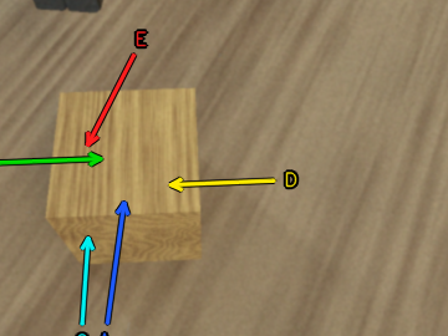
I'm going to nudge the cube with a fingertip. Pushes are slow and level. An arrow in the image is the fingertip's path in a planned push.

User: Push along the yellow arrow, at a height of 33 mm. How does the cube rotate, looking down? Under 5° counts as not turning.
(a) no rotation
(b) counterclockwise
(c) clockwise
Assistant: c
